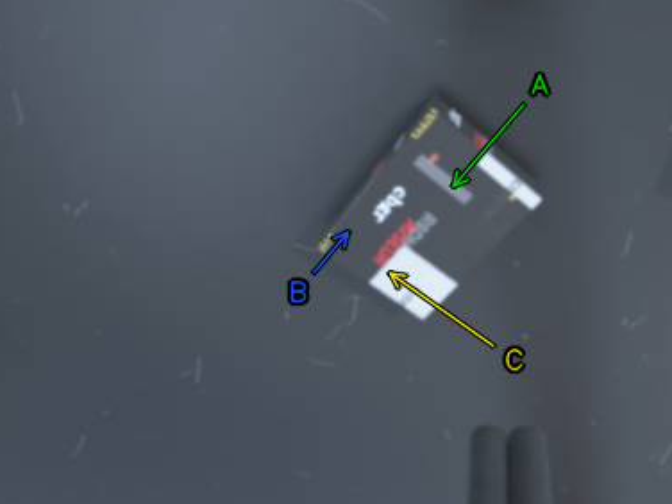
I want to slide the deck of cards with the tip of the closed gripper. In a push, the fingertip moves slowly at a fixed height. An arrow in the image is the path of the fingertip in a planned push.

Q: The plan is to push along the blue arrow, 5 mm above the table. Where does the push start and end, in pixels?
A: From [314, 272] to [347, 232]

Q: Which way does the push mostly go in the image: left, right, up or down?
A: up

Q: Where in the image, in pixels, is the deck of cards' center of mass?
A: [427, 216]

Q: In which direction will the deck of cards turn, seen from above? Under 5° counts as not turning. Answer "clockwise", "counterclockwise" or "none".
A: clockwise
